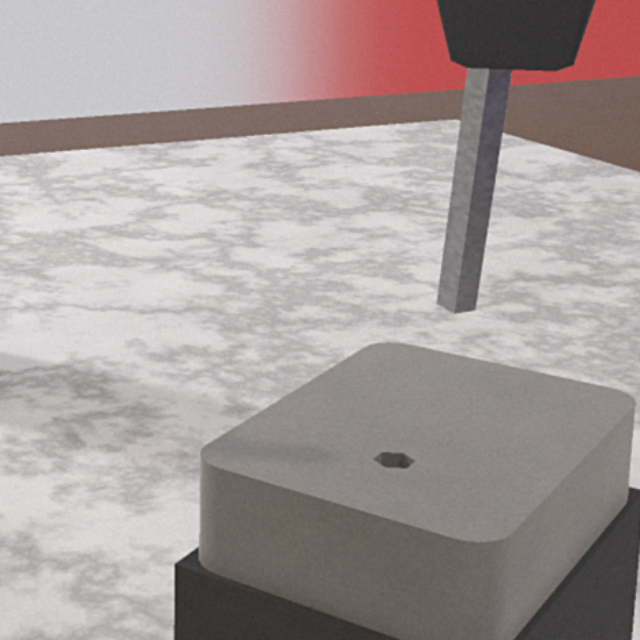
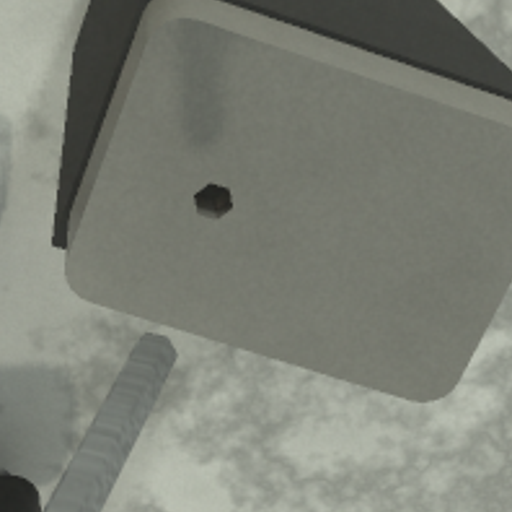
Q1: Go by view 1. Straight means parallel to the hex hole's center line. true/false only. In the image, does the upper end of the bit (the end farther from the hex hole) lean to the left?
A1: false
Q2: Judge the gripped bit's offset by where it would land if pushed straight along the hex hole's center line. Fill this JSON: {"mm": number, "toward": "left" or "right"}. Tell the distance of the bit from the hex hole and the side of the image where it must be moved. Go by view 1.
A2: {"mm": 7, "toward": "left"}
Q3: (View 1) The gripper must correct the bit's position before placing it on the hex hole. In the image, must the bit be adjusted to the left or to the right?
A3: To the left
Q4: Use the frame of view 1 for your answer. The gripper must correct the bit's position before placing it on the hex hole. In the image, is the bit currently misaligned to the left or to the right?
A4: To the right
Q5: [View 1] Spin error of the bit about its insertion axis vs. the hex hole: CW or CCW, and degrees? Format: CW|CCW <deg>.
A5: CCW 17.7
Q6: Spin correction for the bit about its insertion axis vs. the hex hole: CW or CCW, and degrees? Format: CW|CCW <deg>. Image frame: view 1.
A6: CW 17.7
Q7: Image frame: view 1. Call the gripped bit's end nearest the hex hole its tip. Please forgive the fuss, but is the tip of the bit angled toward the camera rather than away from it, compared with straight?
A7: No
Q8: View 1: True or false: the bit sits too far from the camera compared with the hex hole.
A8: False
